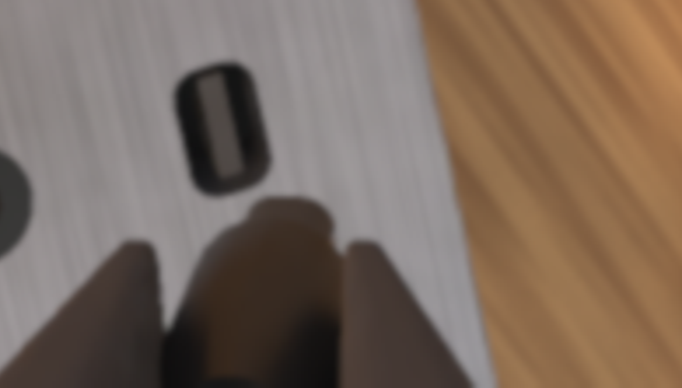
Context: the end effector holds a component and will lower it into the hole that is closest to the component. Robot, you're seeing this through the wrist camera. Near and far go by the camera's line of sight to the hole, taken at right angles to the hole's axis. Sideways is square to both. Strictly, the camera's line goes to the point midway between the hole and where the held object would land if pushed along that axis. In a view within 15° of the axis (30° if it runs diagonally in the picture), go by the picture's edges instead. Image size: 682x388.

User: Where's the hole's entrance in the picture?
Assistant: [222, 129]

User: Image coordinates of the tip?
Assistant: [292, 270]

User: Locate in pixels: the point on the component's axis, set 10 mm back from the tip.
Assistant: [272, 334]

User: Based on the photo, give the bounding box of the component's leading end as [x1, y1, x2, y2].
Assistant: [244, 194, 339, 346]

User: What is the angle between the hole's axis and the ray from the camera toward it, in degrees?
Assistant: 27

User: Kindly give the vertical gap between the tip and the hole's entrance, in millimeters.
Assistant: 23.8

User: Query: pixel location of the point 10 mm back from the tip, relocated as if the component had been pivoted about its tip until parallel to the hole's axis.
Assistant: [327, 340]

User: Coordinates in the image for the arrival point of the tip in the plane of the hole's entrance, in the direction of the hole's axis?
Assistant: [224, 137]

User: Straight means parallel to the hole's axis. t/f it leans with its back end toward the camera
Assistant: true

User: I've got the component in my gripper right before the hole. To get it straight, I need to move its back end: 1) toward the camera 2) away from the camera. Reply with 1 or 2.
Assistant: 2

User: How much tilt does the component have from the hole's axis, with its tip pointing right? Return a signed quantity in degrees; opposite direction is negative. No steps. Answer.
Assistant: +19

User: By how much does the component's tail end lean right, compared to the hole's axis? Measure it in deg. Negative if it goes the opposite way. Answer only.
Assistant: -19

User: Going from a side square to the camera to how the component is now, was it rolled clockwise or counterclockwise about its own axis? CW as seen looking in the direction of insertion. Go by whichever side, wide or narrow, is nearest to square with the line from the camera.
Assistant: counterclockwise

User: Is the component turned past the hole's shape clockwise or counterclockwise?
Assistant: clockwise

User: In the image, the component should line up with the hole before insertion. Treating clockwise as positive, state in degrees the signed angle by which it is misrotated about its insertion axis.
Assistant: +10°

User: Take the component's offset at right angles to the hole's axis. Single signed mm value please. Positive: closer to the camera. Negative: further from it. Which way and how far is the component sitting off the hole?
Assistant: -0.8

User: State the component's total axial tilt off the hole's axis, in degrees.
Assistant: 23
